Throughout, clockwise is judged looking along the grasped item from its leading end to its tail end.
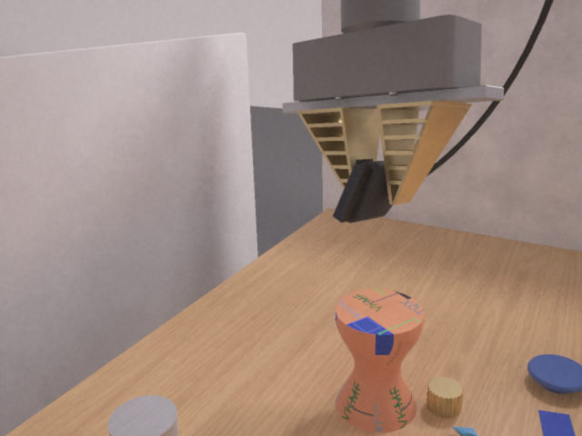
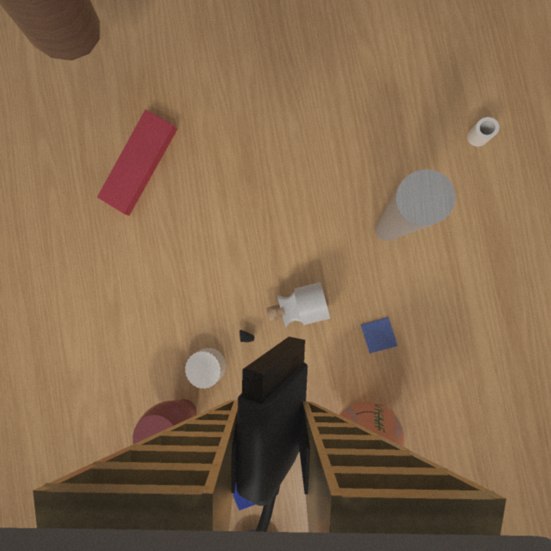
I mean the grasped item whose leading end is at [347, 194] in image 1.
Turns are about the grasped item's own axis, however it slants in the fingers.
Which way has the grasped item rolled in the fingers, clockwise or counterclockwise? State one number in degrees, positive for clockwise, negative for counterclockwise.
27.8
